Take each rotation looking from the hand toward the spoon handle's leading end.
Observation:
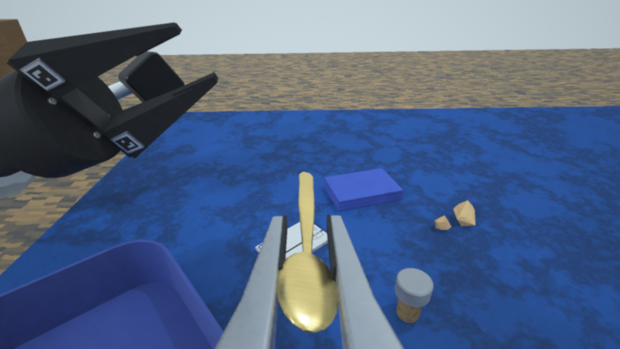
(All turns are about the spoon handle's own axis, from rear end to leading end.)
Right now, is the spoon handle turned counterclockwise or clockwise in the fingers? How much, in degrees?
clockwise, 18 degrees
